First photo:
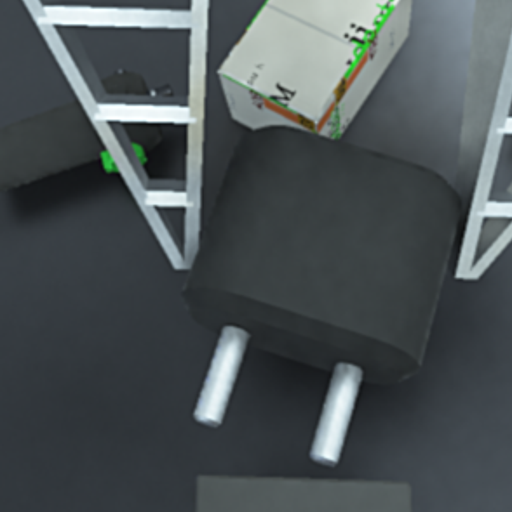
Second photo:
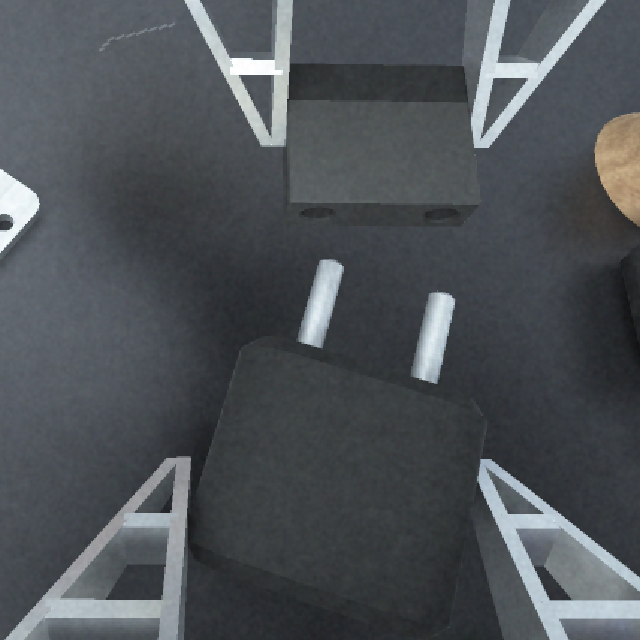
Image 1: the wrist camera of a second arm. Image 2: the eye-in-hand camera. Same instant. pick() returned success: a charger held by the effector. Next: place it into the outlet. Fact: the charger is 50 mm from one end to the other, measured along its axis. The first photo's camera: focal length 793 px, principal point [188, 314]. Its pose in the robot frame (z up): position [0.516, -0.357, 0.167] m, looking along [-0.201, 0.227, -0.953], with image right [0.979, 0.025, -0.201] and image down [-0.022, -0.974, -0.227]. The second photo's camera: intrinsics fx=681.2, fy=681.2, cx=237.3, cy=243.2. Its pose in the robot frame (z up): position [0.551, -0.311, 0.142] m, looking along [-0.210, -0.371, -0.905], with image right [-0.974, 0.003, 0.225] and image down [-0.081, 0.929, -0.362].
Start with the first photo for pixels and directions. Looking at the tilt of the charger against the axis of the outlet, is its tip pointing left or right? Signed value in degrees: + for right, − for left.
-17
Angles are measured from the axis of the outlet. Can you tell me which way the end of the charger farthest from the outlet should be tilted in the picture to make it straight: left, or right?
Left
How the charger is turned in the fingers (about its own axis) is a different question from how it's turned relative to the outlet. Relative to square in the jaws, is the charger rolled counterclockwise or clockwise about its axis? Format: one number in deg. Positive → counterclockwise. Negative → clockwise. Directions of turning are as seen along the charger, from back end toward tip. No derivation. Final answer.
0
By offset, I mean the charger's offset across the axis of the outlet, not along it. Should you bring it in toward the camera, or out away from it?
In toward the camera
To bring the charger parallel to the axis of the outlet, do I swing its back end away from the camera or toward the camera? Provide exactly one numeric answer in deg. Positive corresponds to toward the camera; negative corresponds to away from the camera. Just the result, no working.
4
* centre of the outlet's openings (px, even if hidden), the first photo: [298, 480]
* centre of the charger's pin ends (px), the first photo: [263, 442]
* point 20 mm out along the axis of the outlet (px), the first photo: [297, 339]
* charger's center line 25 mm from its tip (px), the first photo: [308, 298]
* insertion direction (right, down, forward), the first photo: [-0.03, 0.97, -0.25]
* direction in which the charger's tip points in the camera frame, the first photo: [-0.32, 0.91, -0.27]
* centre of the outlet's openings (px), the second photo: [379, 215]
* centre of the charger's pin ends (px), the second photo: [386, 278]
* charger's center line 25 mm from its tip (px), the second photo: [350, 425]
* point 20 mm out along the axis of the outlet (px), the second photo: [388, 343]
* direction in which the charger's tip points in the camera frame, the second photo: [0.30, -0.90, 0.31]
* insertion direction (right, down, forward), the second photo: [0.00, -0.94, 0.34]
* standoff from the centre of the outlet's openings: 6 mm
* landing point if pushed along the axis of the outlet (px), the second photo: [384, 243]
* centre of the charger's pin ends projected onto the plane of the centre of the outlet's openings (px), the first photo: [263, 483]
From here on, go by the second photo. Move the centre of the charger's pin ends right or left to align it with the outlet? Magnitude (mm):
0 mm
